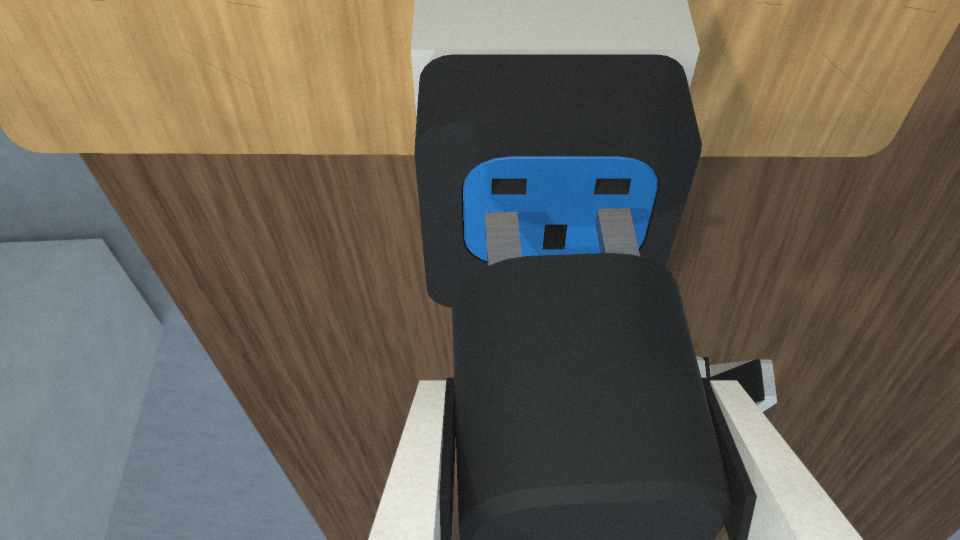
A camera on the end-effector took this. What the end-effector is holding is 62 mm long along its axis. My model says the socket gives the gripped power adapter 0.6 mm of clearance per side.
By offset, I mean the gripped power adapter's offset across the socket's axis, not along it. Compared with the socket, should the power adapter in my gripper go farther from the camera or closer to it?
It should go farther from the camera.
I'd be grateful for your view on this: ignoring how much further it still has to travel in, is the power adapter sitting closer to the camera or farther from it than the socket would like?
closer
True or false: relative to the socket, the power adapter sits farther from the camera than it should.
False
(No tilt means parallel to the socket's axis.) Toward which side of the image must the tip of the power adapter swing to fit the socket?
Right
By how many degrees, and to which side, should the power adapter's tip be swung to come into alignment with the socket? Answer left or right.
2.9 degrees, right
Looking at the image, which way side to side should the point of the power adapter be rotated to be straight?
Right
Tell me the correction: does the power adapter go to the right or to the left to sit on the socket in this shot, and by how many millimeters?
To the right, 1.4 millimeters
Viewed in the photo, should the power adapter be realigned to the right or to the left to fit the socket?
Right
